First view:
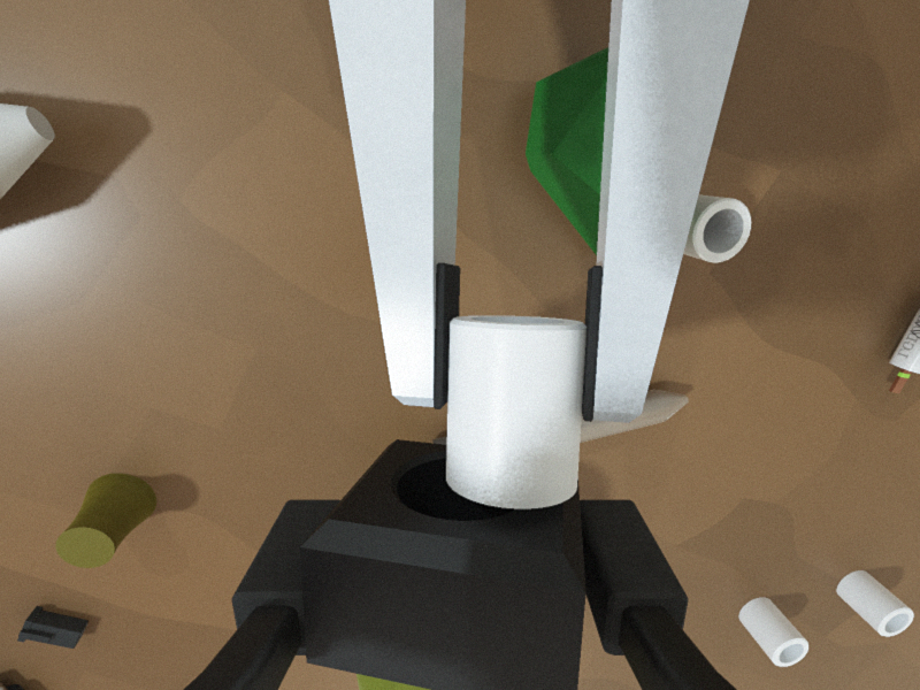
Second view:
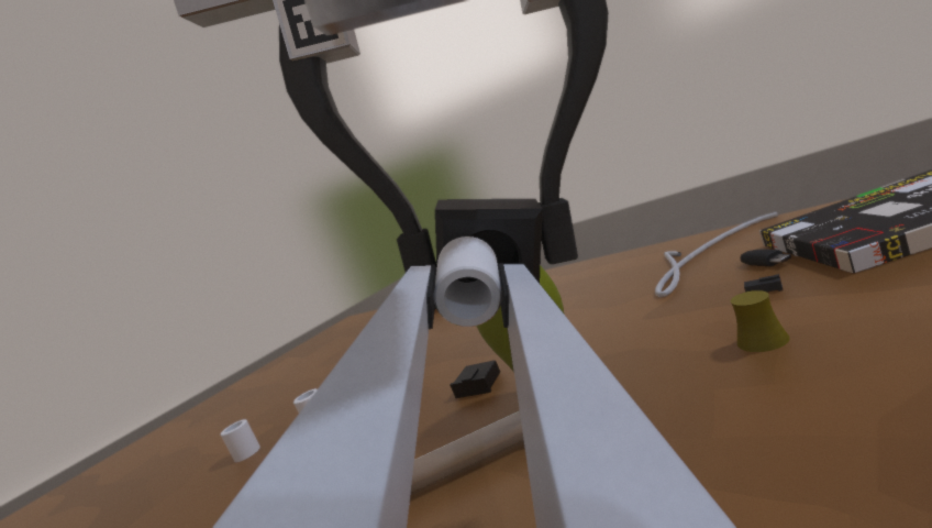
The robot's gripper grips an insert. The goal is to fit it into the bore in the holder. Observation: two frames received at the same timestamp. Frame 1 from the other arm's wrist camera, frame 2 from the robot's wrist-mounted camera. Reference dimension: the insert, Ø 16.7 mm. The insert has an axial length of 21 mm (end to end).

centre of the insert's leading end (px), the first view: (510, 478)
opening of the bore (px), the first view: (461, 480)
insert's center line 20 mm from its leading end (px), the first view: (517, 324)
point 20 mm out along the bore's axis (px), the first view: (465, 330)
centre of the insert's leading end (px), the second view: (467, 264)
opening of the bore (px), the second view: (489, 261)
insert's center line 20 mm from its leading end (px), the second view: (467, 297)
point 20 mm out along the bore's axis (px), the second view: (492, 287)
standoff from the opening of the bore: 1 mm
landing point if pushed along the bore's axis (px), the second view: (467, 263)
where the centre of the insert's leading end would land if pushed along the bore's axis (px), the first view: (510, 484)
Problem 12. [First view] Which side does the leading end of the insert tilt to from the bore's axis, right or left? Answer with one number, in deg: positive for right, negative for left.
-0.1
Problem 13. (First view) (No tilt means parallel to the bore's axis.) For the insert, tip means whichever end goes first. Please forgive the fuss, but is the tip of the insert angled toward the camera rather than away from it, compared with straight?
Yes
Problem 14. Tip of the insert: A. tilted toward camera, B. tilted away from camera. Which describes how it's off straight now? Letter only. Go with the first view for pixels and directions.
A
